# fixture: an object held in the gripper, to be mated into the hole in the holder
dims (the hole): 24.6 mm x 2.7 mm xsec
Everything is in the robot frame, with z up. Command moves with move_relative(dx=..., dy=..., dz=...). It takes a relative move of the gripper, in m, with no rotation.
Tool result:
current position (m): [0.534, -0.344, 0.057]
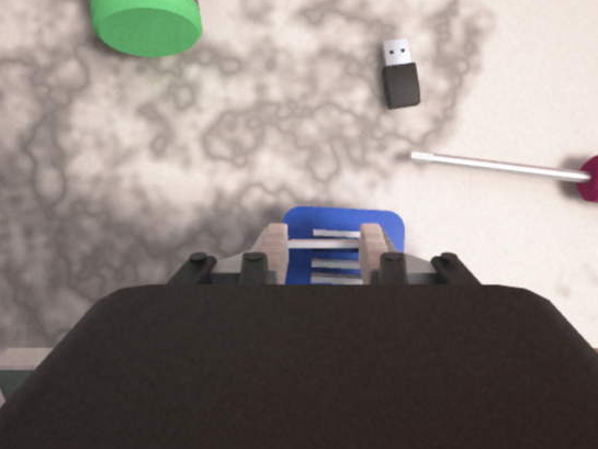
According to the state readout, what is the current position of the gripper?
[0.534, -0.344, 0.057]
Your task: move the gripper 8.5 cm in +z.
move_relative(dx=0.000, dy=0.000, dz=0.085)
